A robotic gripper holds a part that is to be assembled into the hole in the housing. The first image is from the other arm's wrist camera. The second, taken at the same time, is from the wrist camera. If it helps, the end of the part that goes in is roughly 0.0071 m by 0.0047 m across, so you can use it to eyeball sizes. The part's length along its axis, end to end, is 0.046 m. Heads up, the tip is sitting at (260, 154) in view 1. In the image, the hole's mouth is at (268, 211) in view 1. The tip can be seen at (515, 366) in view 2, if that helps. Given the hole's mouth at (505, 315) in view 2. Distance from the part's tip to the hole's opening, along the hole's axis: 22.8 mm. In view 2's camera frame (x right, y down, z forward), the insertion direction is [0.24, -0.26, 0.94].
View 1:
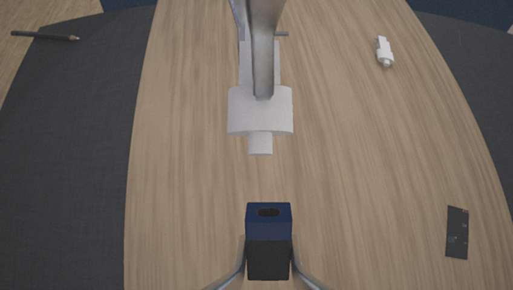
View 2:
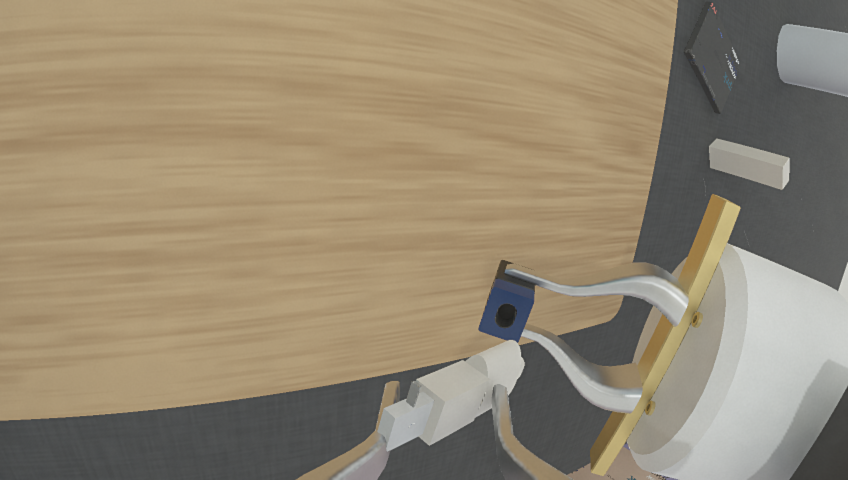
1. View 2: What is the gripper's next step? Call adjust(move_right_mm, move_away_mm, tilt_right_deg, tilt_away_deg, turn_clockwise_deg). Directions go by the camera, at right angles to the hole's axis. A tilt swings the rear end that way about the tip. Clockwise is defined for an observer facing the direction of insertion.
adjust(-5.0, -3.4, 29, 6, 0)

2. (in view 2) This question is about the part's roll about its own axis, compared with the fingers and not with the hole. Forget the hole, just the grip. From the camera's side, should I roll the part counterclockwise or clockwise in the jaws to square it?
counterclockwise

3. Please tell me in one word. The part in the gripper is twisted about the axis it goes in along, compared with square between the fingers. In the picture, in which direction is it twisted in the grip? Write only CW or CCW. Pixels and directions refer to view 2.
CW

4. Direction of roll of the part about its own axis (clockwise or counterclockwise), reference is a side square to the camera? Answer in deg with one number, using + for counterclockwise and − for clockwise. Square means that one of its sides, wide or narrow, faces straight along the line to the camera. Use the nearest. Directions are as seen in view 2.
34
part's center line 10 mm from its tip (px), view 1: (260, 121)
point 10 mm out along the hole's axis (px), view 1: (268, 185)
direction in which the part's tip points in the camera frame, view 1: [0.00, 0.98, -0.19]
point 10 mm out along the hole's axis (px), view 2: (502, 330)
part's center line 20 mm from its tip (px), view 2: (468, 390)
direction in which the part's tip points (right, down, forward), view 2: [0.68, -0.07, 0.73]
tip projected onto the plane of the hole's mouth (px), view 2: (520, 328)
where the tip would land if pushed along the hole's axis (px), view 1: (261, 220)
